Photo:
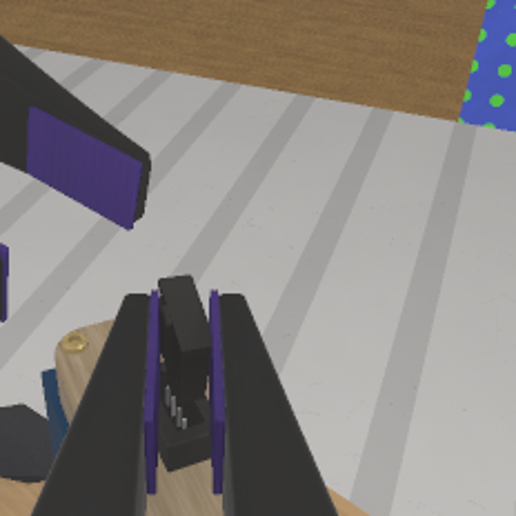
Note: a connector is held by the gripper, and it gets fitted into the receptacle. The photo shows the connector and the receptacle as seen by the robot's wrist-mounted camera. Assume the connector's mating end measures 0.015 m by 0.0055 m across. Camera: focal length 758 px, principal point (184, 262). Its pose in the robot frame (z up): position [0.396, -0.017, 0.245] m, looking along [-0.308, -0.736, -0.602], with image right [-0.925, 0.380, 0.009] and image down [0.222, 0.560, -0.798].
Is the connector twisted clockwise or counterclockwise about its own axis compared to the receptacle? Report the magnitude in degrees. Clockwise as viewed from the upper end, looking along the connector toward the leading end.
8 degrees clockwise
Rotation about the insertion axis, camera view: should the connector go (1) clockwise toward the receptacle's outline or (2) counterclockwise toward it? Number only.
2
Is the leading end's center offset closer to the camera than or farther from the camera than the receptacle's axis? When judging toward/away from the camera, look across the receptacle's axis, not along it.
closer
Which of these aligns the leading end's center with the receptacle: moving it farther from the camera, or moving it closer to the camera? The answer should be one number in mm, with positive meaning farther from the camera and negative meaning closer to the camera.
2
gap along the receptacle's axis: 10 mm
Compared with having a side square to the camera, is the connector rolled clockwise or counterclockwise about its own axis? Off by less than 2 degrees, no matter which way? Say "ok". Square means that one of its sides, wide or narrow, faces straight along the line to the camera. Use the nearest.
counterclockwise
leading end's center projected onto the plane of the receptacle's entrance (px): (180, 405)
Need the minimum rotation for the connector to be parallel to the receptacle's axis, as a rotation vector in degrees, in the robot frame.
[9, 0, 0]
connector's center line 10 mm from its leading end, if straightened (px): (181, 328)
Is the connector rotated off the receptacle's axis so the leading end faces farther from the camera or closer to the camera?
farther
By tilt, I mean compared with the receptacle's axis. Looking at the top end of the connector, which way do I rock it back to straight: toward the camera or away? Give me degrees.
Away from the camera, 8°
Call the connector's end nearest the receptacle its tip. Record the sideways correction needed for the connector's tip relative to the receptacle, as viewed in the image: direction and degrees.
Right, 3°
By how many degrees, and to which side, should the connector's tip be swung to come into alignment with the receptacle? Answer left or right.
3 degrees, right
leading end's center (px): (180, 368)
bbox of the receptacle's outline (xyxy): [147, 367, 205, 431]
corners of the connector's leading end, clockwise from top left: (157, 339), (185, 335), (205, 399), (176, 404)
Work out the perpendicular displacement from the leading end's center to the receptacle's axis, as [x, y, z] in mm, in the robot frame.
[0.1, -2.2, 0.0]
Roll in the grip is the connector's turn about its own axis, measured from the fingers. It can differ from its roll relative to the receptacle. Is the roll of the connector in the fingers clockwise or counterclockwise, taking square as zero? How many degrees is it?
14 degrees counterclockwise
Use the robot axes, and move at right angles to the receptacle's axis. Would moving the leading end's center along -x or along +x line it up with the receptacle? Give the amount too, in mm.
0 mm
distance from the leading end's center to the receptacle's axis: 2 mm
